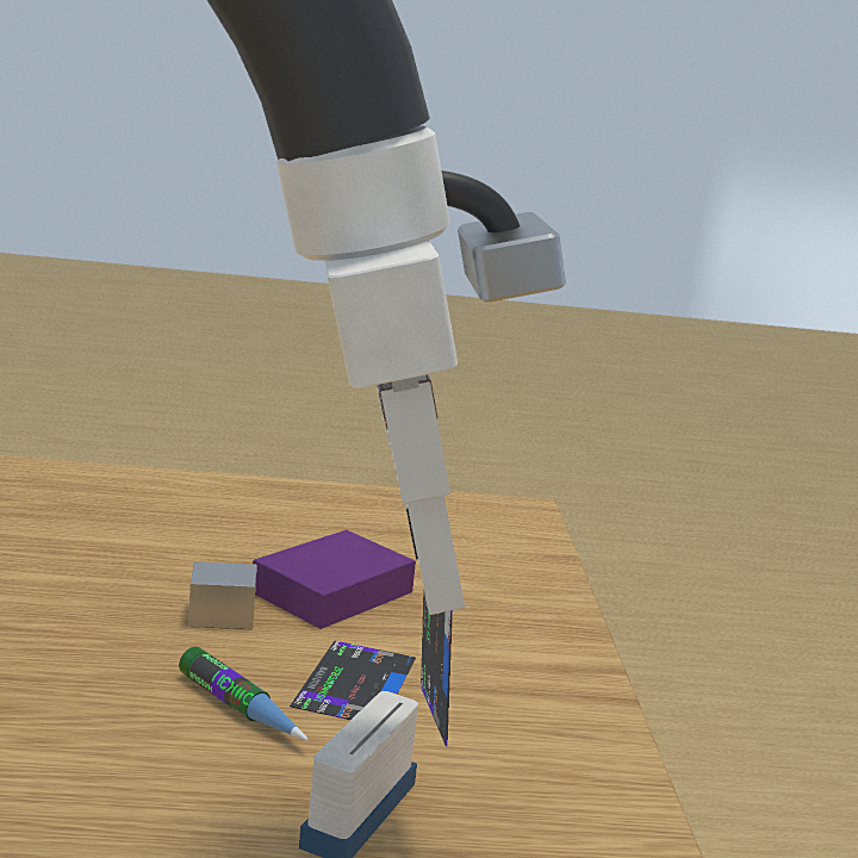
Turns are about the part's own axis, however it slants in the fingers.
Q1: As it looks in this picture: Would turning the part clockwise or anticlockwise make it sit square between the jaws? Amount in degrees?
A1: 6° clockwise
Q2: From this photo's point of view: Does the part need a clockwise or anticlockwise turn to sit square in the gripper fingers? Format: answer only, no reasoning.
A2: Clockwise
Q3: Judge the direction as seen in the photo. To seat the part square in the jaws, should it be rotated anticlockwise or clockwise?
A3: Clockwise
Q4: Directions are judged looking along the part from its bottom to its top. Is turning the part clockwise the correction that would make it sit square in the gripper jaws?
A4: No
